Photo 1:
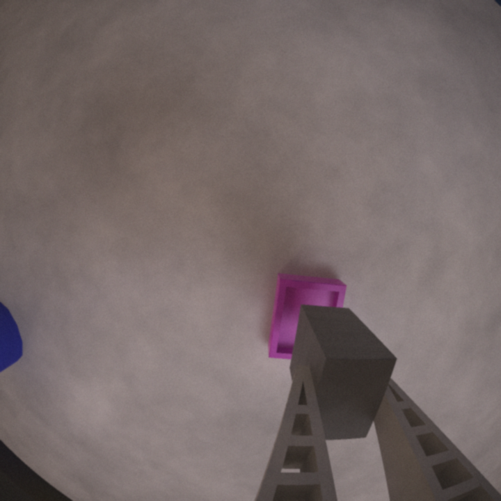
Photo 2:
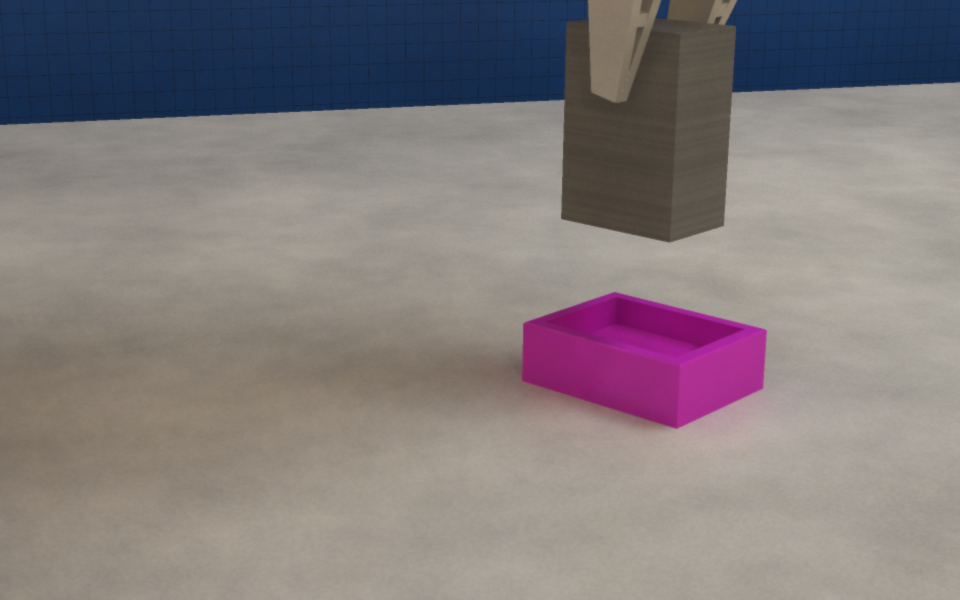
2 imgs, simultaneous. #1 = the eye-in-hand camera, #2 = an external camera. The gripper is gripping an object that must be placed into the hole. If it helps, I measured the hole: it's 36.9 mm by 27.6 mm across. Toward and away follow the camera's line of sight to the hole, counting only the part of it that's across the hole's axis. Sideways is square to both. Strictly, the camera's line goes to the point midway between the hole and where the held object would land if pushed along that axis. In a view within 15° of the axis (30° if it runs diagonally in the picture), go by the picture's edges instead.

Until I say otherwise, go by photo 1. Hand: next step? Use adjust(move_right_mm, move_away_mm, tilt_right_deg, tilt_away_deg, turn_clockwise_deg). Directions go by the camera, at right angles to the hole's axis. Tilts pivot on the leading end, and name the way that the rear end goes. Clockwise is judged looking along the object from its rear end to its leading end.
adjust(-1.8, 1.7, 0, 0, 0)
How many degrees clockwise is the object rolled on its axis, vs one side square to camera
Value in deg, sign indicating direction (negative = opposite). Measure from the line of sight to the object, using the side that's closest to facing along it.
33.4
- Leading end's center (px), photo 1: [318, 339]
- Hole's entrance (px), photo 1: [307, 323]
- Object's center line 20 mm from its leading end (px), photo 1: [329, 362]
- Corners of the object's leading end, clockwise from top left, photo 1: [300, 304], [348, 307], [334, 369], [289, 367]
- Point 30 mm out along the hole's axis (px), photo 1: [319, 350]
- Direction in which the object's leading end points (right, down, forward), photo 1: [0.04, -0.12, 0.99]
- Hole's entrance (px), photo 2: [644, 325]
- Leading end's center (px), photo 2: [641, 222]
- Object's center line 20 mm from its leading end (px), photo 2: [645, 136]
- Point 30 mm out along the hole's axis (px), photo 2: [649, 198]
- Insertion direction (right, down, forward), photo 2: [-0.01, 0.96, 0.29]
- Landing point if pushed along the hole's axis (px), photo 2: [637, 322]
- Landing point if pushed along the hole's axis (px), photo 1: [309, 319]
